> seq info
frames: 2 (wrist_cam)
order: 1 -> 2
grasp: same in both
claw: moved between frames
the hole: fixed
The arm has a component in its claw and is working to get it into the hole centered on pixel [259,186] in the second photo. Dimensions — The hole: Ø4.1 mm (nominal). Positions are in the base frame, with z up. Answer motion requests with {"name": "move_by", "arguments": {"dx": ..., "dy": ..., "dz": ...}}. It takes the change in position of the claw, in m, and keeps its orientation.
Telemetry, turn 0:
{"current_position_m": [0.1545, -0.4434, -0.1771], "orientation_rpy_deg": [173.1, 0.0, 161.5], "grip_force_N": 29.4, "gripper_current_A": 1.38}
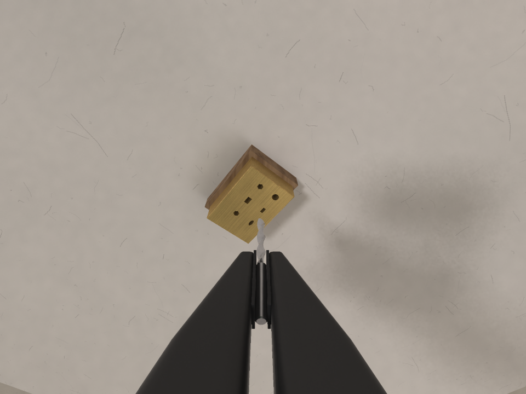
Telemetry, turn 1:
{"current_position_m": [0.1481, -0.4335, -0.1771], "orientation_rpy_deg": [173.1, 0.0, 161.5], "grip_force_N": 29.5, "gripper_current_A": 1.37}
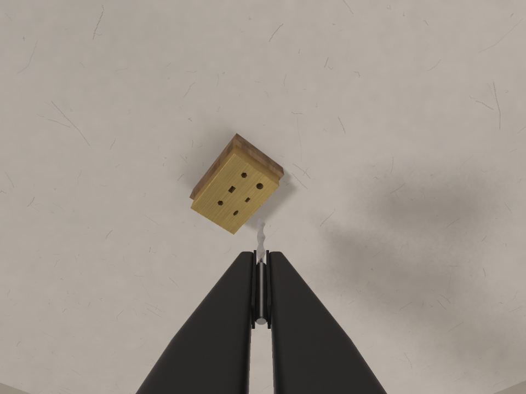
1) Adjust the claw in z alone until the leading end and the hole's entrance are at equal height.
{"name": "move_by", "arguments": {"dx": 0.0000, "dy": 0.0000, "dz": -0.0415}}
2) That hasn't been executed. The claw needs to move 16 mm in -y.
{"name": "move_by", "arguments": {"dx": 0.0000, "dy": -0.0160, "dz": 0.0000}}
